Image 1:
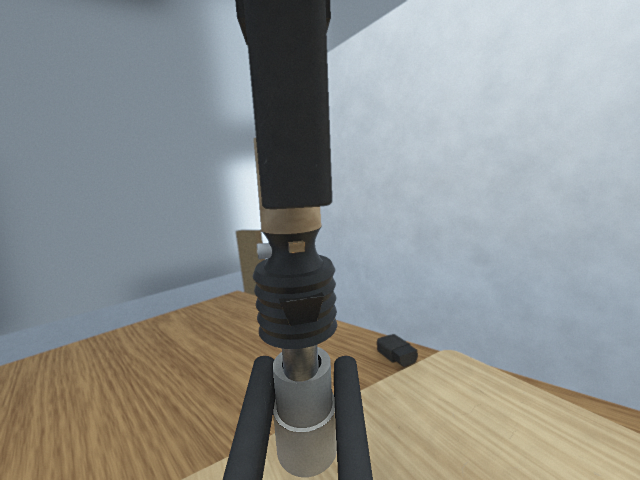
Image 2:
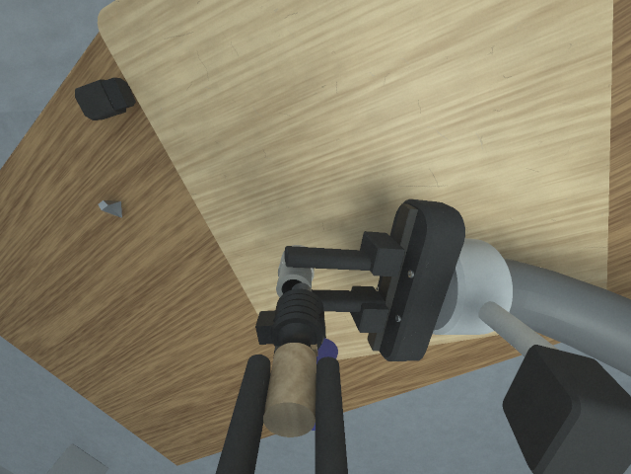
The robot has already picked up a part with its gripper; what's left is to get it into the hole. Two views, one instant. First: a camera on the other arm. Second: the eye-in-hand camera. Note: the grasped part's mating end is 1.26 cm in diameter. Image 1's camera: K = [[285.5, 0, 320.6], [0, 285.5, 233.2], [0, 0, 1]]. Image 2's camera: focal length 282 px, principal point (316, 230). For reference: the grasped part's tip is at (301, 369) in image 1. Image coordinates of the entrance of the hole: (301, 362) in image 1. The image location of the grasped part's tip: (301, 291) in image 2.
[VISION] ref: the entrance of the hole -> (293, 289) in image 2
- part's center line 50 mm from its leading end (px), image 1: (291, 234)
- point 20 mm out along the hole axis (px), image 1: (298, 314)
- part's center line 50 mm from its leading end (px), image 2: (295, 354)
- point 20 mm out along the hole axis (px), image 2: (290, 310)
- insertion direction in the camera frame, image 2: [0.01, -0.38, 0.93]
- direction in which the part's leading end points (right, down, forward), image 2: [0.01, -0.38, 0.93]
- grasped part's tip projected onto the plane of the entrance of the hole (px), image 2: (301, 290)
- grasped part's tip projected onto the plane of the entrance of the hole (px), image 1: (301, 371)
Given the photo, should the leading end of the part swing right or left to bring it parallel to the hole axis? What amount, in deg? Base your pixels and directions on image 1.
0.0°
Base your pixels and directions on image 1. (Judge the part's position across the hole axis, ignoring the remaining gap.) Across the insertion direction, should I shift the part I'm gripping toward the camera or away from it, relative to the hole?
I should shift it away from the camera.
